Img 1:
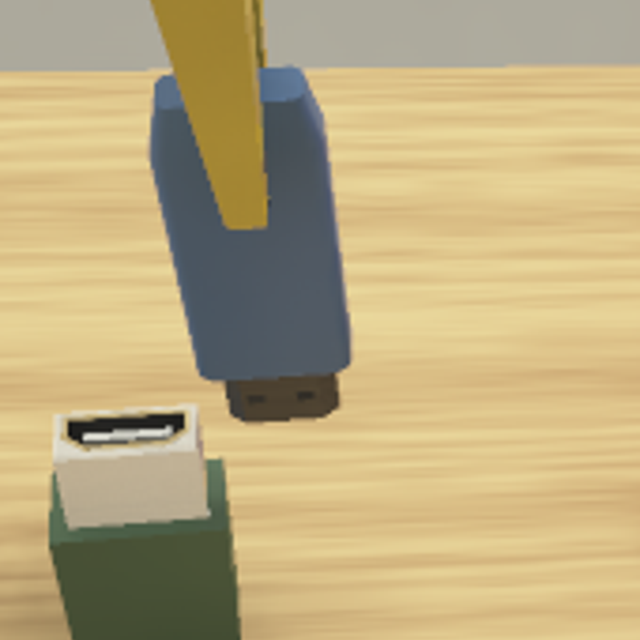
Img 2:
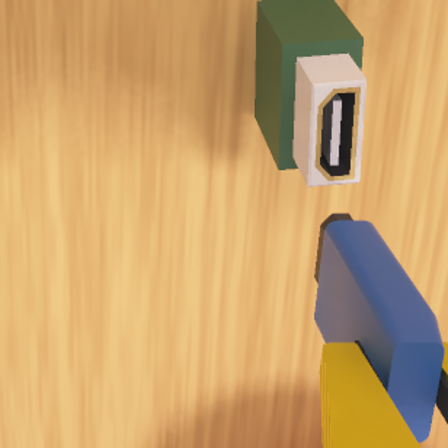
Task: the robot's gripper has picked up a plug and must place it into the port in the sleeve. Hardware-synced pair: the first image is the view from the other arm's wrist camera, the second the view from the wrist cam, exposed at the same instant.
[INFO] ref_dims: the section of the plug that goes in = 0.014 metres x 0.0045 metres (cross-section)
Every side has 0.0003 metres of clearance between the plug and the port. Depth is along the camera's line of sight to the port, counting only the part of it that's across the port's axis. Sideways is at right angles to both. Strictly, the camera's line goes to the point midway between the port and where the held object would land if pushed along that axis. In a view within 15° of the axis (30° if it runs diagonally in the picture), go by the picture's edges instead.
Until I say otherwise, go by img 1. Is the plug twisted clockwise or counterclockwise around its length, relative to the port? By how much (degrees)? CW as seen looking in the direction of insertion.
clockwise, 5°

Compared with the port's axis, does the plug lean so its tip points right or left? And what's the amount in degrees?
right, 4°

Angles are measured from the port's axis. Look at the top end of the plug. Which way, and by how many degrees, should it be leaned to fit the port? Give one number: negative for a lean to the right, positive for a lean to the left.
-4°

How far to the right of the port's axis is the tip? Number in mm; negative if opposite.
20

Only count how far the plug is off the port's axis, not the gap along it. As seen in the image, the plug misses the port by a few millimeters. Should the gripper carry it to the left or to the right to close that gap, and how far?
To the left, 20 mm

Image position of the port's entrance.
[126, 430]

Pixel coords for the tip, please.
[285, 410]

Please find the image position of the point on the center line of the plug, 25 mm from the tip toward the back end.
[257, 253]

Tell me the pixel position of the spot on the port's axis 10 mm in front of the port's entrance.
[115, 370]

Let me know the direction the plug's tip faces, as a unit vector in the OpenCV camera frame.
[0.02, 0.68, 0.74]

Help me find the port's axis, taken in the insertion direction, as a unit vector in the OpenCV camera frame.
[-0.05, 0.68, 0.73]

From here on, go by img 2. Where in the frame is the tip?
[330, 250]

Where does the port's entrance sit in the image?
[336, 135]

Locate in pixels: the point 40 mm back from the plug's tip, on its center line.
[397, 368]

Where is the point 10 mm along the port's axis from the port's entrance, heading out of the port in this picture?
[351, 160]

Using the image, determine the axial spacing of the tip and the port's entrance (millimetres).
2 mm

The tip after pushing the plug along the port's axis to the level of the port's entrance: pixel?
[327, 245]

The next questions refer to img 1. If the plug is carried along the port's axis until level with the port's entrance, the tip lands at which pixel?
[286, 421]

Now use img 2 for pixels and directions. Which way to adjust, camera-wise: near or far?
Near.
